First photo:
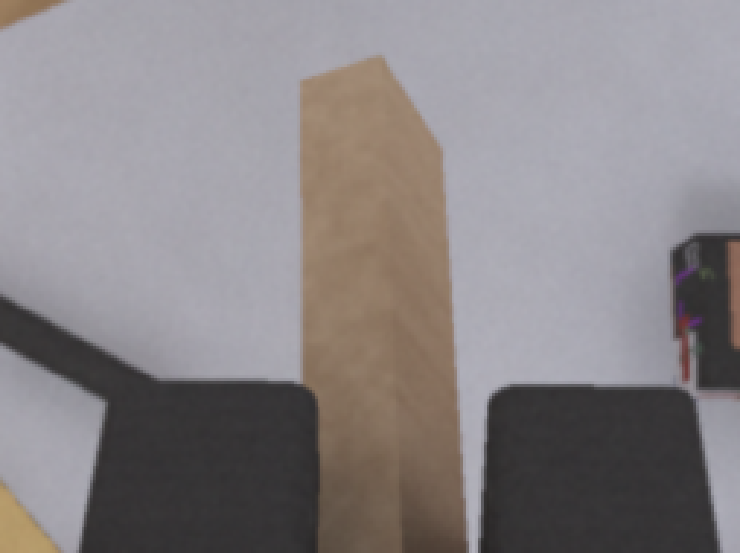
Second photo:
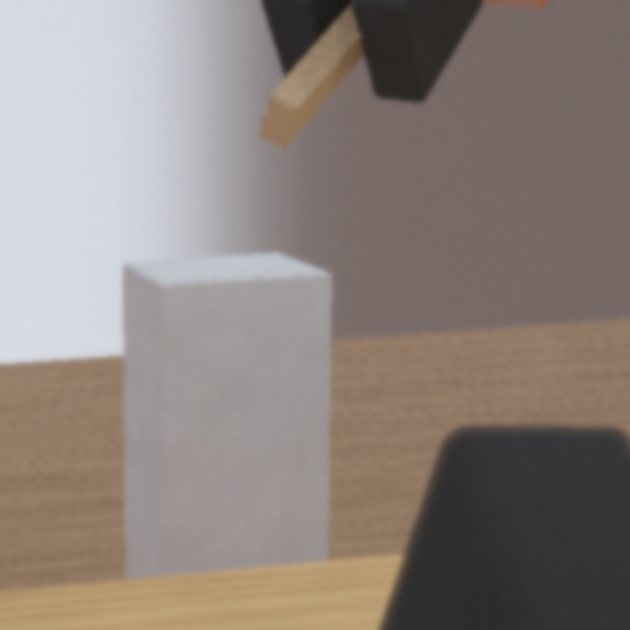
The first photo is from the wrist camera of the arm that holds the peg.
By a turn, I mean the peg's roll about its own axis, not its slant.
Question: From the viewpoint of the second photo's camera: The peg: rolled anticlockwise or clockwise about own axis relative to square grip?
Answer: clockwise
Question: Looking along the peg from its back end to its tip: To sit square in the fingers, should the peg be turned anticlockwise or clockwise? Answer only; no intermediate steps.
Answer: clockwise
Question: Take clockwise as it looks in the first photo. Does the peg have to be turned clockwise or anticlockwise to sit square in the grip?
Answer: clockwise
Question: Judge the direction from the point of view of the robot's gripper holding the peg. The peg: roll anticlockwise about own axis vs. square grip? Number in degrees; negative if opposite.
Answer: +23
